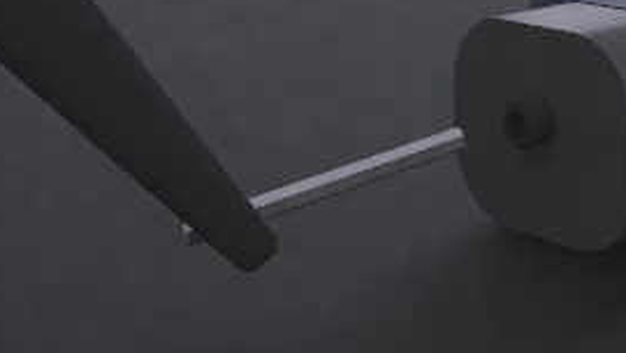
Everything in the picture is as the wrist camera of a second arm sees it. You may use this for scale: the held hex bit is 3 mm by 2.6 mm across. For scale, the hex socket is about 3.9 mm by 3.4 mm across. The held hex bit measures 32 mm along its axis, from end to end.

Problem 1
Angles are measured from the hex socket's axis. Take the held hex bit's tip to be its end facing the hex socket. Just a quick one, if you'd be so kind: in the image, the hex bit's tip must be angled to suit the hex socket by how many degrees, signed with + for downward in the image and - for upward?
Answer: +4°

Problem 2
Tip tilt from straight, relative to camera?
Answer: 18° toward the camera.

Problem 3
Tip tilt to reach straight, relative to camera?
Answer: 18° away from the camera.

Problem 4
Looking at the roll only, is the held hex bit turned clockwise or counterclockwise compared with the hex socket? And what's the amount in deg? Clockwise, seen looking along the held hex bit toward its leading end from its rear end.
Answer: Hard to tell from this view: somewhere between 26° clockwise and 11° counterclockwise. I'd look again from closer, or from another side.
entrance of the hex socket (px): (517, 124)
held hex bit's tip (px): (461, 137)
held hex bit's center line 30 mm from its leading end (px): (207, 226)
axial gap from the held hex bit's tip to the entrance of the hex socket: 8.3 mm
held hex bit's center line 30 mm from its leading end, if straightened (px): (229, 201)
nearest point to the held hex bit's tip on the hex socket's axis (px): (463, 139)
